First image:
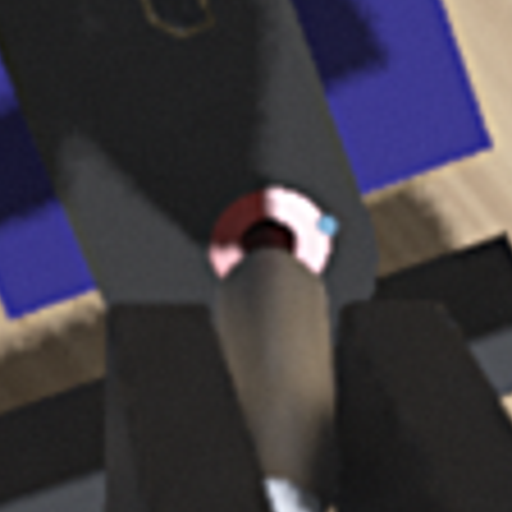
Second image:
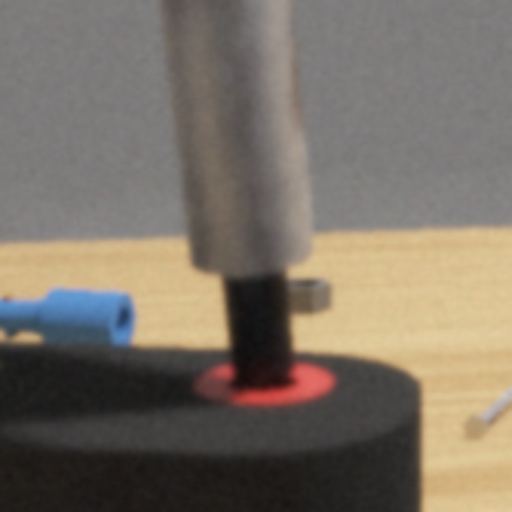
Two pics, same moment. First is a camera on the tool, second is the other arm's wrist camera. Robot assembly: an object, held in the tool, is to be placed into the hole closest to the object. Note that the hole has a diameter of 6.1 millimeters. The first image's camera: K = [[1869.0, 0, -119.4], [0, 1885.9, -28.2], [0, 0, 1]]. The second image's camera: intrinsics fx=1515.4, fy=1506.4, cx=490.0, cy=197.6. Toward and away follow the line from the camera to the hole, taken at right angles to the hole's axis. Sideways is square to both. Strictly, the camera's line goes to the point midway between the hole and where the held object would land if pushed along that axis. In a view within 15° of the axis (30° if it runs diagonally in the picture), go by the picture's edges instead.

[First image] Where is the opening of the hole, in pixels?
(269, 244)
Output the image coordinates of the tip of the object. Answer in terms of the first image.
(269, 247)
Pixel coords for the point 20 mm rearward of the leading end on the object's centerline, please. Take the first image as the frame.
(272, 344)
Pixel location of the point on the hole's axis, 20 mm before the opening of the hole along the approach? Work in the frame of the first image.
(304, 342)
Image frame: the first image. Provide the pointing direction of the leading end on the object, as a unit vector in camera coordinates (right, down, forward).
[0.18, -0.30, 0.94]
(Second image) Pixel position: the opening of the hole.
(263, 382)
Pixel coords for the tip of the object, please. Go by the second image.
(264, 378)
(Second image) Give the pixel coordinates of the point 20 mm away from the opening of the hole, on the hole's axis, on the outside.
(260, 149)
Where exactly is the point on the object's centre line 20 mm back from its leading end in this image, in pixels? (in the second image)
(241, 150)
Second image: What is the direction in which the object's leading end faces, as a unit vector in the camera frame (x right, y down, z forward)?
[0.05, 0.96, 0.29]
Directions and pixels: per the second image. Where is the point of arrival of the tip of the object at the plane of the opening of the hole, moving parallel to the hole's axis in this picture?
(264, 383)
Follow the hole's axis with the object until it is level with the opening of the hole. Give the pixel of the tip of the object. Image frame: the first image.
(268, 245)
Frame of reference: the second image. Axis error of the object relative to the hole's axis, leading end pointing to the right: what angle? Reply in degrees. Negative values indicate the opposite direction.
5
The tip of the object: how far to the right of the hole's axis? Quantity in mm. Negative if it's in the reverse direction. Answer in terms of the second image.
0.1
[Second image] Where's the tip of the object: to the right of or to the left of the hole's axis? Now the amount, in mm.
Right, 0.1 mm
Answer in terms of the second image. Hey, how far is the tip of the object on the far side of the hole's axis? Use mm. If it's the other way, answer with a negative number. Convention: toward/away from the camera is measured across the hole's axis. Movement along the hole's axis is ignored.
-0.1
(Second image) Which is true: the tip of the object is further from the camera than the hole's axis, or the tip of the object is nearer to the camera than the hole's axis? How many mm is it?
Nearer, 0.1 mm
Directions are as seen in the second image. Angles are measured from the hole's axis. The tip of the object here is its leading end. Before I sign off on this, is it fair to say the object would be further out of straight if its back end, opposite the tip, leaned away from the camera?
No
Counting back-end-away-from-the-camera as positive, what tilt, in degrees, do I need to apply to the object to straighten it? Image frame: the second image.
7 degrees
